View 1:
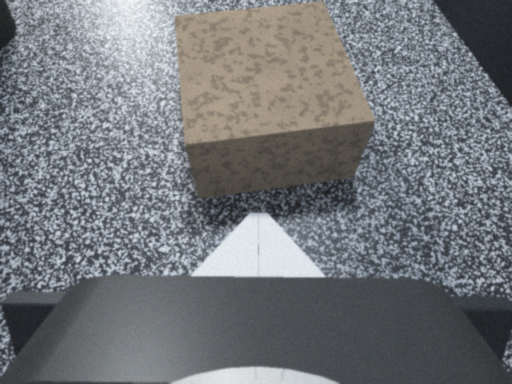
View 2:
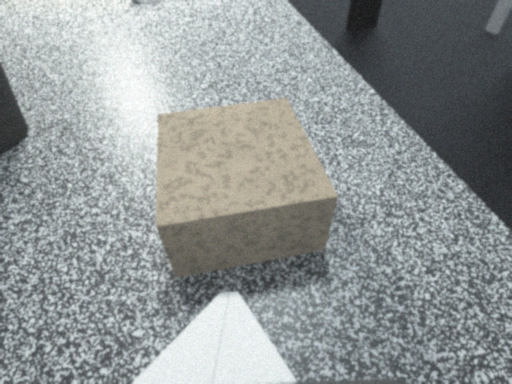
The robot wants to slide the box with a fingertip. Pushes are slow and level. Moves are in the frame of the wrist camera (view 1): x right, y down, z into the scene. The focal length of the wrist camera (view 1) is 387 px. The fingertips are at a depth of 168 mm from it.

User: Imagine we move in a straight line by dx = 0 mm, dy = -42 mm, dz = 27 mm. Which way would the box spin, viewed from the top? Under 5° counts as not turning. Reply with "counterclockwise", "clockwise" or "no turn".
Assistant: no turn

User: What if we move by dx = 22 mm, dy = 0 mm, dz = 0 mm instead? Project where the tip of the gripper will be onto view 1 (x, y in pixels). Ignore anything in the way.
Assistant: (309, 223)

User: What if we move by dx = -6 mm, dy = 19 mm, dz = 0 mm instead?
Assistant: (243, 267)

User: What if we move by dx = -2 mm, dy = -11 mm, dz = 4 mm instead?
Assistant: (254, 197)

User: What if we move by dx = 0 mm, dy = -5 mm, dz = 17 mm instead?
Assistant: (258, 210)

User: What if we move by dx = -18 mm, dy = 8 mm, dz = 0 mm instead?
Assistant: (217, 243)

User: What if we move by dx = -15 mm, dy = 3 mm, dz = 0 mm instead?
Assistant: (224, 230)

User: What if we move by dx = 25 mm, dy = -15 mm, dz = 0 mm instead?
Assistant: (316, 188)
